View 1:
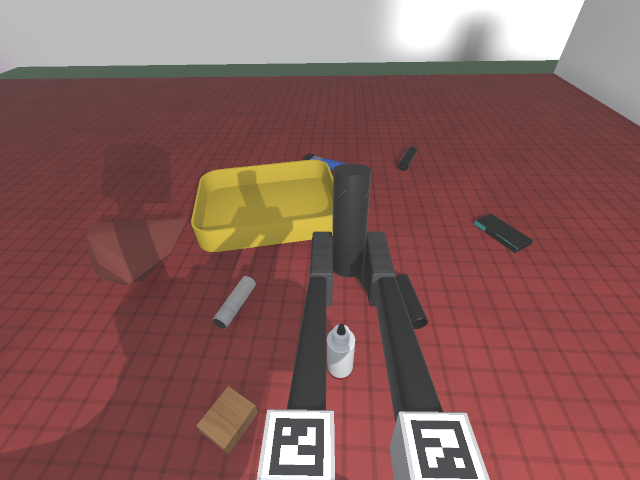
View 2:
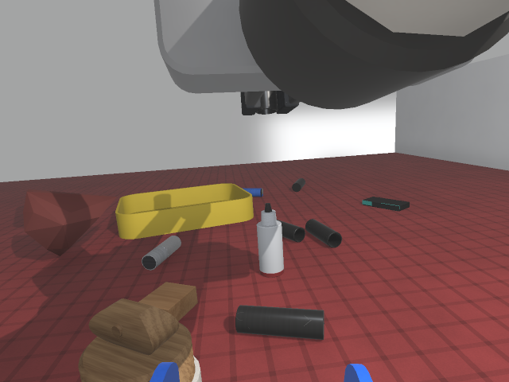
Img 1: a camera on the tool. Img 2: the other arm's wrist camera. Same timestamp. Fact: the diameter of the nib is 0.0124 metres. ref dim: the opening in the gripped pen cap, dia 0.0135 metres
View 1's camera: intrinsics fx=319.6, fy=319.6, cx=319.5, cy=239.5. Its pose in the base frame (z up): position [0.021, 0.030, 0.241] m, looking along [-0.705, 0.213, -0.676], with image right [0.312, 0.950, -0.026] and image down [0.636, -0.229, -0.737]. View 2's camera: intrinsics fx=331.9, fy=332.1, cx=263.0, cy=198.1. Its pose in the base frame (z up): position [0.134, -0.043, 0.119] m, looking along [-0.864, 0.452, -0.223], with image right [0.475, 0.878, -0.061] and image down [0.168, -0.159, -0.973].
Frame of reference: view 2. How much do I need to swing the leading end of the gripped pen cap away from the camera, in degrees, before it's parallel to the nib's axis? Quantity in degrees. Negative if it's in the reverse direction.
12
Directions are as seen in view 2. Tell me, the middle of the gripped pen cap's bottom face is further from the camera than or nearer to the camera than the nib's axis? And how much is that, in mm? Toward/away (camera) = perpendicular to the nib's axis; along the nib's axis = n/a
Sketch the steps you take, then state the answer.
View 2: leading end at (266, 111), nib at (267, 203)
View 1: leading end at (347, 268), nib at (341, 326)
Let g be the gap along the axis, d the offset away from view 2's camera, and s the offset to the right in view 2
s ≈ 3.2 mm
In view 2 it looks 63.7 mm out along the axis: 0.97 g + 0.24 d = 63.7
In view 1 it looks 27.2 mm out along the axis: 0.54 g + 0.84 d - 0.09 s = 27.2
Solving: g = 68.5 mm, d = -11.3 mm
Answer: Nearer, 11.3 mm
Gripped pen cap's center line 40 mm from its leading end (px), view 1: (351, 189)
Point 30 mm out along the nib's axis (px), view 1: (342, 297)
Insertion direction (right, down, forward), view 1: [0.03, 0.74, 0.68]
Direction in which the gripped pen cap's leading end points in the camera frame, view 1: [0.00, 0.86, 0.50]
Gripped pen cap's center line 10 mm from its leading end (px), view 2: (265, 97)
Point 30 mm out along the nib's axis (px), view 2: (265, 164)
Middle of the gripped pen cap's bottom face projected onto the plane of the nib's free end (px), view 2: (272, 206)
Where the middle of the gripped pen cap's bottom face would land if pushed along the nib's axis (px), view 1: (344, 341)
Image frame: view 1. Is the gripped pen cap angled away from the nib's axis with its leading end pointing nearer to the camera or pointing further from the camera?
Nearer
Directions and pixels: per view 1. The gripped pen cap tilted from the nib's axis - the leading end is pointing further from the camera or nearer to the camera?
Nearer
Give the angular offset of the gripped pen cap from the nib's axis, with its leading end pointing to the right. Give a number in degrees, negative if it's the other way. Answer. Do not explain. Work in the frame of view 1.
0
